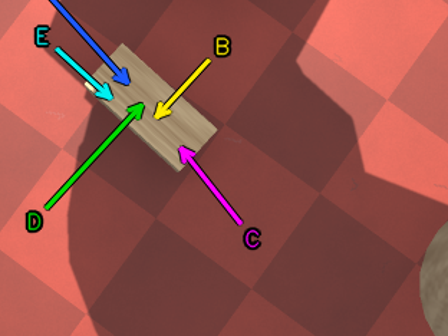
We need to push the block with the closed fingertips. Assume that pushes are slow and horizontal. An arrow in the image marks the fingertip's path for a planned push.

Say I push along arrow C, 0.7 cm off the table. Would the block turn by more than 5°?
No
